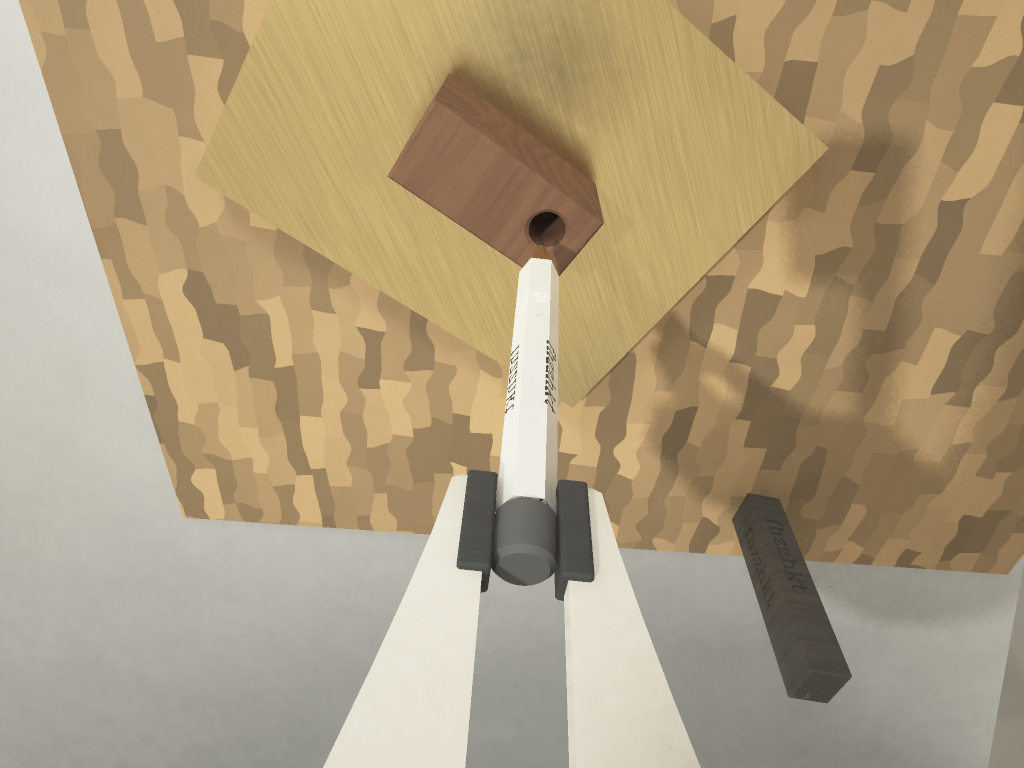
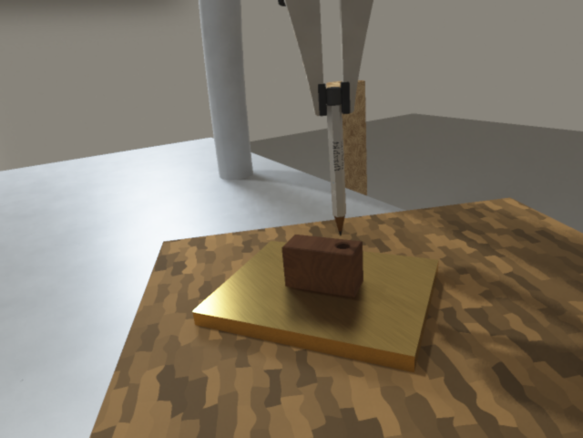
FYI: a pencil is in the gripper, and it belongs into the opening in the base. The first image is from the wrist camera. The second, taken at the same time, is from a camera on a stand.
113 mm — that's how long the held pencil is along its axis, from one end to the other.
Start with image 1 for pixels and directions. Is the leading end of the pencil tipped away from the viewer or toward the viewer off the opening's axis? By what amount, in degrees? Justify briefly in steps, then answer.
Leading end at (540, 242)
50 mm back along its center line: (535, 342)
If it were straight, that would be at (541, 330)
The difference has a component of 11.6 px away from the viewer
At about 3.7 px/mm, that's 11.6 / 3.7 = 3.1 mm
Its rear end leans asin(3.1 / 50) = 4° that way, so its leading end points toward the viewer
So: 4 degrees toward
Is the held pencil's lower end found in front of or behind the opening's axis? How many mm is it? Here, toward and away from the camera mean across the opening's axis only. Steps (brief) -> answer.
Image 1: leading end at (540, 242), opening at (547, 231)
Image 2: leading end at (340, 235), opening at (343, 245)
Let g be the gap along the axis, d the offset away from image 1's camera, and s the offset to the right in image 1
s ≈ -1.9 mm
In image 1 it looks 3.1 mm out along the axis: 0.38 g + 0.92 d + 0.01 s = 3.1
In image 2 it looks 7.8 mm out along the axis: 0.9 g - 0.4 d + 0.14 s = 7.8
Solving: g = 8.8 mm, d = -0.3 mm
So: 0.3 mm in front
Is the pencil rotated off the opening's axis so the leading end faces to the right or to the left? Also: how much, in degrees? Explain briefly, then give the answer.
Leading end at (540, 242)
50 mm back along its center line: (535, 342)
If it were straight, that would be at (541, 330)
The difference has a component of 6.4 px to the left
At about 4.32 px/mm, that's 6.4 / 4.32 = 1.5 mm
Its rear end leans asin(1.5 / 50) = 2° that way, so its leading end points to the right
So: 2 degrees right
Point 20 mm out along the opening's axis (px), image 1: (547, 259)
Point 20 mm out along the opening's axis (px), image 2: (342, 221)
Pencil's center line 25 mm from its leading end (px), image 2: (339, 206)
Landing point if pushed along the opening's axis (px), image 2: (340, 245)
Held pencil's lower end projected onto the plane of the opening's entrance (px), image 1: (540, 230)
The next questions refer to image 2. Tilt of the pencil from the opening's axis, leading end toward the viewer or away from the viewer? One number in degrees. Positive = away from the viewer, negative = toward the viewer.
4
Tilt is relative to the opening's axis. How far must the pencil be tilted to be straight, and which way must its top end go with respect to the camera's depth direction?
4 degrees, top end away from the camera
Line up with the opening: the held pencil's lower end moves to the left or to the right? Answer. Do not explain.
Right
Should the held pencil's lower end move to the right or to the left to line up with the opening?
Right
